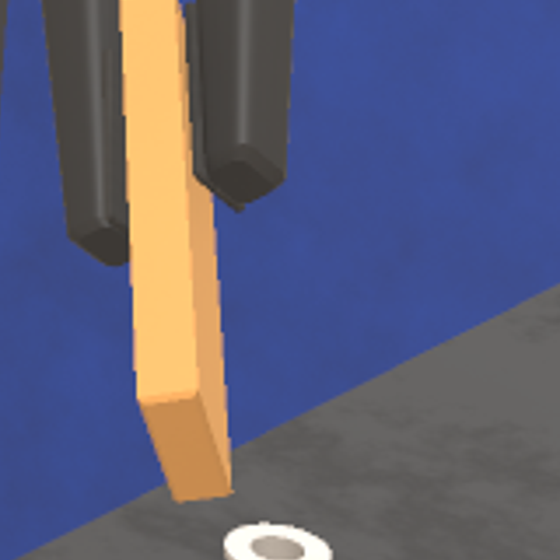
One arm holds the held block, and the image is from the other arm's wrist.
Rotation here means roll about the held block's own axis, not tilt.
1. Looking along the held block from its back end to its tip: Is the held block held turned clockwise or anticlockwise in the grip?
Anticlockwise
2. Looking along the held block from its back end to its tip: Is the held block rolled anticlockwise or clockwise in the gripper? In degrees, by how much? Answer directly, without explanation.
Anticlockwise, 26°
